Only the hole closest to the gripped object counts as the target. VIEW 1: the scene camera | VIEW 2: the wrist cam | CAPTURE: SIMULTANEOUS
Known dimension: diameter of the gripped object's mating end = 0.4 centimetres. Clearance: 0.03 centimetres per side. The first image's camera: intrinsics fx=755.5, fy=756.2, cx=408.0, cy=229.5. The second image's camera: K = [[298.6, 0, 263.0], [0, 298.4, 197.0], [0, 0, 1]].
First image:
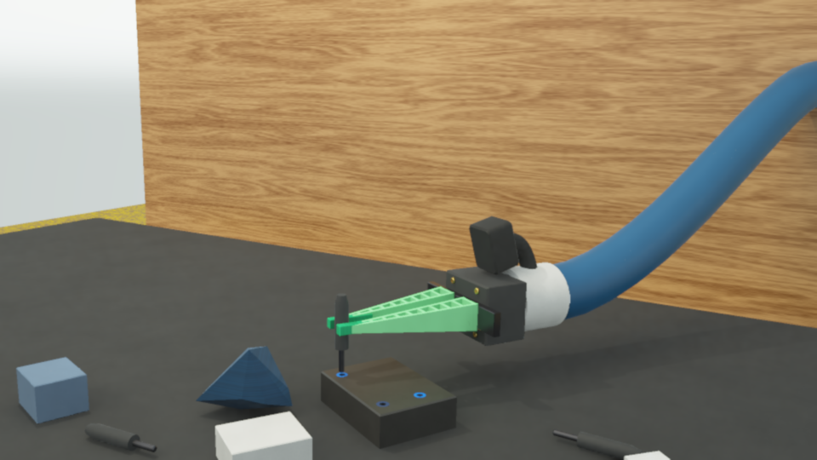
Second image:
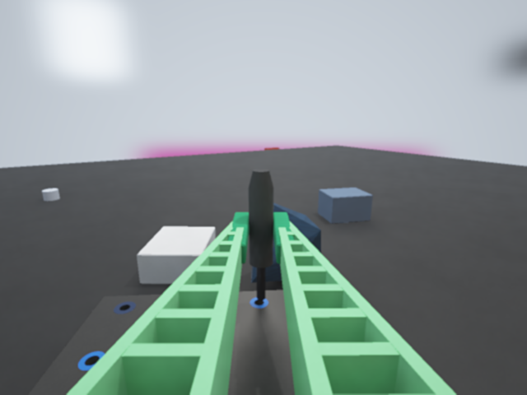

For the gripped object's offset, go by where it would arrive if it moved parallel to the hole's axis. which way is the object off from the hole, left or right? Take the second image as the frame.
right
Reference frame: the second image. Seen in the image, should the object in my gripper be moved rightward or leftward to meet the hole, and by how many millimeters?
Leftward, 0.9 mm
